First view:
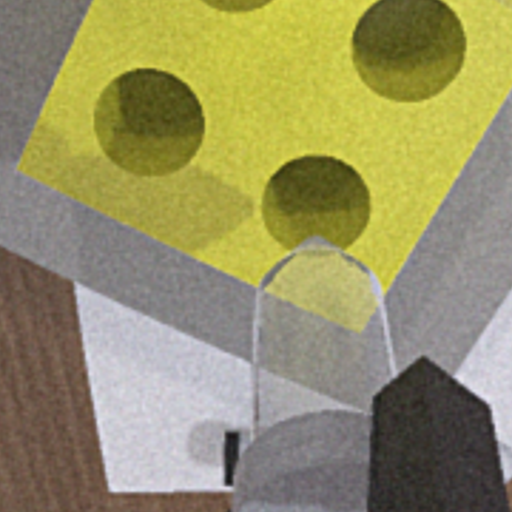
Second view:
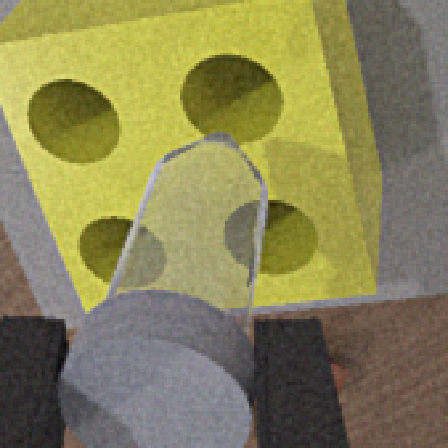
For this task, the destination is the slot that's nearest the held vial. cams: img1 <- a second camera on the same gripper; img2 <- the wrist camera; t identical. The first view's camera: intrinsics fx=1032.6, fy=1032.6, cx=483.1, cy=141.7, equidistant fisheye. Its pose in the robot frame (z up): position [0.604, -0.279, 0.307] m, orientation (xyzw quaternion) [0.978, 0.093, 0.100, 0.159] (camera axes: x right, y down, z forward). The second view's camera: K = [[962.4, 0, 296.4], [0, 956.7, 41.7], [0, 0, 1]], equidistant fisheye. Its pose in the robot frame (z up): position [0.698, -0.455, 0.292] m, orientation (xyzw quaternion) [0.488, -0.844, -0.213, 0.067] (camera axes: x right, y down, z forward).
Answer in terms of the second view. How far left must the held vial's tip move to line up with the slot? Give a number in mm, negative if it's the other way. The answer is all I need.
0.8
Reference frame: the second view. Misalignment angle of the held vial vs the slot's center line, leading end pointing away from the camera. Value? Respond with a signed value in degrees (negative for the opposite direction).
3.5
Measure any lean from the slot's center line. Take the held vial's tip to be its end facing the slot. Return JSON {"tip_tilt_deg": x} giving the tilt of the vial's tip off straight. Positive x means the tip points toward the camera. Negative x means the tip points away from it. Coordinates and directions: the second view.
{"tip_tilt_deg": -3.5}
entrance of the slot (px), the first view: (316, 206)
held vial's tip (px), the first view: (315, 249)
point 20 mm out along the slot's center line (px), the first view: (317, 244)
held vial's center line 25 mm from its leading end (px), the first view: (319, 314)
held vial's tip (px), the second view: (221, 144)
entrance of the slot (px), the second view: (231, 100)
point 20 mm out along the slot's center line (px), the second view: (217, 143)
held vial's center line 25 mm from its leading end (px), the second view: (205, 204)
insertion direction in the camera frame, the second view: [0.10, -0.43, 0.90]
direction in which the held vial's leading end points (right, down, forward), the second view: [0.05, -0.38, 0.92]
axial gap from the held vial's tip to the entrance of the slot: 20.6 mm
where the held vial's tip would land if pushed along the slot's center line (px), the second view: (235, 99)
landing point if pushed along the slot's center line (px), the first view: (314, 210)
